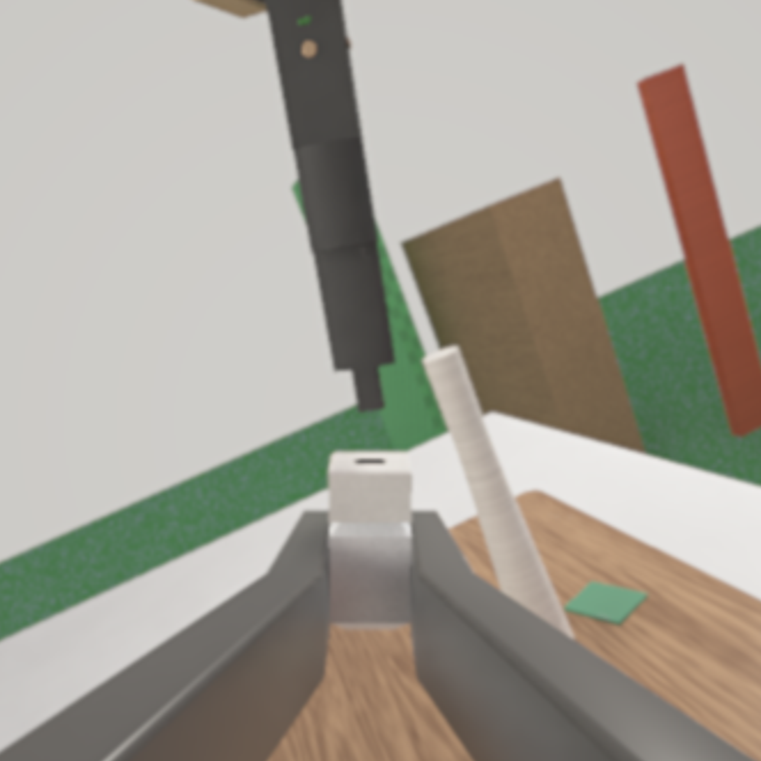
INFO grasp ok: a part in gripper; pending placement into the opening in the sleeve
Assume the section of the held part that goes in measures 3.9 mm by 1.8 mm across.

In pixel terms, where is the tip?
(371, 409)

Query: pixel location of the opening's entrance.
(370, 461)

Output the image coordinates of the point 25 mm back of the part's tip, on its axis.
(341, 228)

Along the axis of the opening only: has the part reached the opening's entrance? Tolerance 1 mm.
no

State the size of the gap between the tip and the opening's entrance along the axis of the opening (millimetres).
6.2 mm

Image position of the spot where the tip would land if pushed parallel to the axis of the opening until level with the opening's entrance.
(371, 451)

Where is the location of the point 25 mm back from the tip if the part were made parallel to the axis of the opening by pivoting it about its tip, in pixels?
(371, 225)

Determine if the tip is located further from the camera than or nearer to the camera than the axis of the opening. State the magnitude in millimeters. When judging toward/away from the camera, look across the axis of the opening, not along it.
further, 4.6 mm

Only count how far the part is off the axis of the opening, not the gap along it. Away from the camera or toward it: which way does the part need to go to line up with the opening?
toward

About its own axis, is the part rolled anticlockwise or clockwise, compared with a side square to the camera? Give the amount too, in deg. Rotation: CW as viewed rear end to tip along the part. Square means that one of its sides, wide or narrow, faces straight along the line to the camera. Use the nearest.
Unclear from this view: somewhere between 35° clockwise and 5° anticlockwise. I'd look again from closer, or from another side.

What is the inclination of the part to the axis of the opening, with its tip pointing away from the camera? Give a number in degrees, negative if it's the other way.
-1

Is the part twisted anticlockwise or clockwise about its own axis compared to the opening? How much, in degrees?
Hard to tell from this view: somewhere between 25° clockwise and 14° anticlockwise. I'd look again from closer, or from another side.

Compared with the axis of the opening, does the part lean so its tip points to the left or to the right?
right

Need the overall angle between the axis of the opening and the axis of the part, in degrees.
9°
